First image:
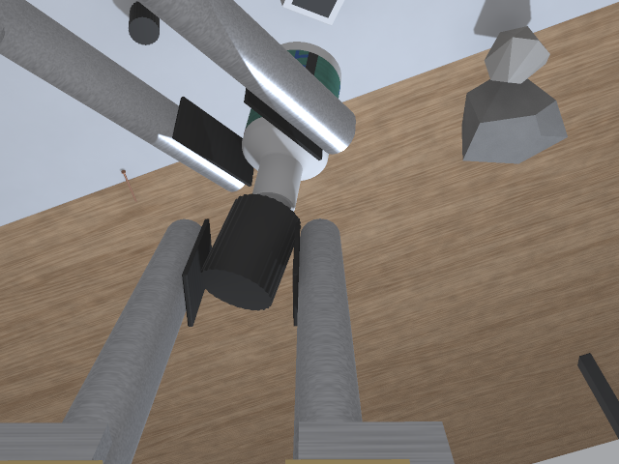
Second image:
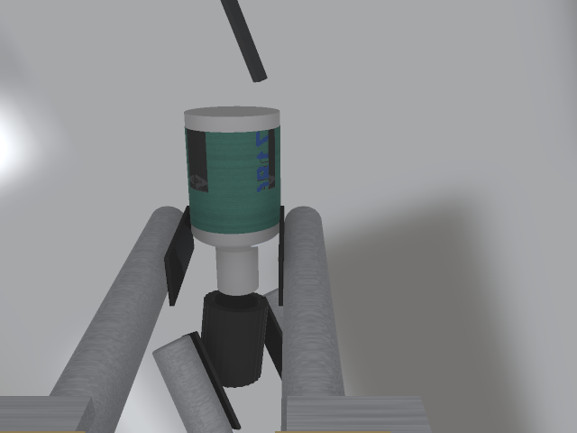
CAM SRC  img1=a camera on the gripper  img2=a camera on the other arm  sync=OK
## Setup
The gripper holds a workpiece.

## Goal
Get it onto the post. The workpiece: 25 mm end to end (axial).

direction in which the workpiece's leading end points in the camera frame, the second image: [0.10, -0.98, -0.20]
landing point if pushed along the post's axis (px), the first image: [269, 204]
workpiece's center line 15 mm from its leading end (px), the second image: [232, 343]
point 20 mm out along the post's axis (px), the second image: [240, 342]
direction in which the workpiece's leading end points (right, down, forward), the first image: [0.30, -0.80, 0.52]
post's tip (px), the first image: [272, 205]
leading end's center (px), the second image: [236, 299]
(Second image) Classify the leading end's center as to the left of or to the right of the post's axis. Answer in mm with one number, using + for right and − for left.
-1
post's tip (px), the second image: [238, 286]
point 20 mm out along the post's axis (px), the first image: [259, 265]
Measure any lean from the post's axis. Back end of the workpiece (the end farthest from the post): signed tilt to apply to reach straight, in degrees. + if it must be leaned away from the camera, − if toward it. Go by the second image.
5.9°
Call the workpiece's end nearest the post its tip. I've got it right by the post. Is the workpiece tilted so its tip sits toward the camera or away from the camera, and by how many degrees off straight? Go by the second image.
Tip away from the camera, 5.9°
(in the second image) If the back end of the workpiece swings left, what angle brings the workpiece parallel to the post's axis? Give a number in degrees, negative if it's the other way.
-6.7
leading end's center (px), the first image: [267, 217]
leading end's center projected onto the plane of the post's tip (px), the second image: [235, 287]
